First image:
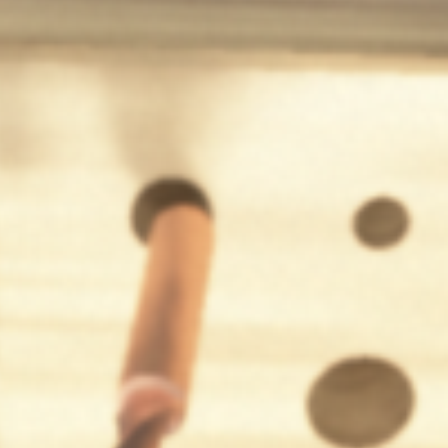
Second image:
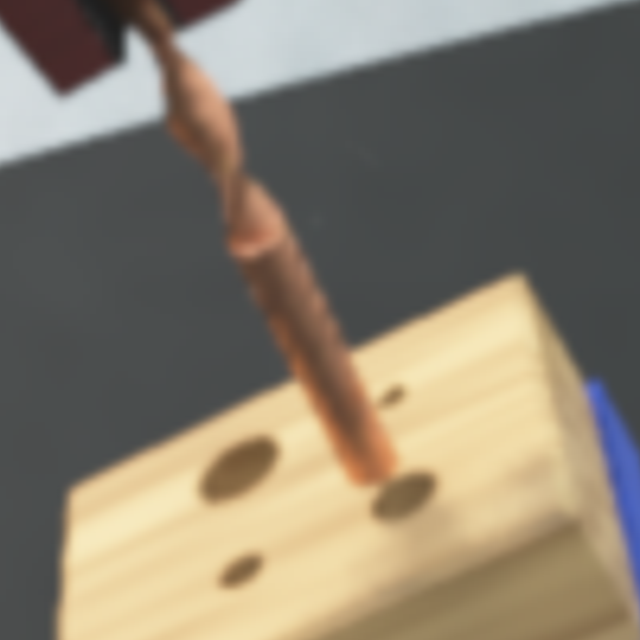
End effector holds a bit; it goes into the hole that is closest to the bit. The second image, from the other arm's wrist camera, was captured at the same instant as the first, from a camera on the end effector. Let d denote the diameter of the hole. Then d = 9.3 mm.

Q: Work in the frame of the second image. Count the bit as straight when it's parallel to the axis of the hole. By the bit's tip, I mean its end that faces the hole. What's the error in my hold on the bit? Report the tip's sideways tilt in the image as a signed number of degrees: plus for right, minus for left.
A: -5°
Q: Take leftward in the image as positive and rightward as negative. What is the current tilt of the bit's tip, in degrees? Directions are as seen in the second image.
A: 5°
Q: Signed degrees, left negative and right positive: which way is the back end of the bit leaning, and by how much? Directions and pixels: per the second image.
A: +5°
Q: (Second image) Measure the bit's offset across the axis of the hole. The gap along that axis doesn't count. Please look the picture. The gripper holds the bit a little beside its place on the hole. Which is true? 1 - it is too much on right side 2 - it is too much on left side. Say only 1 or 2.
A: 2
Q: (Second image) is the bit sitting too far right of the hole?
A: no
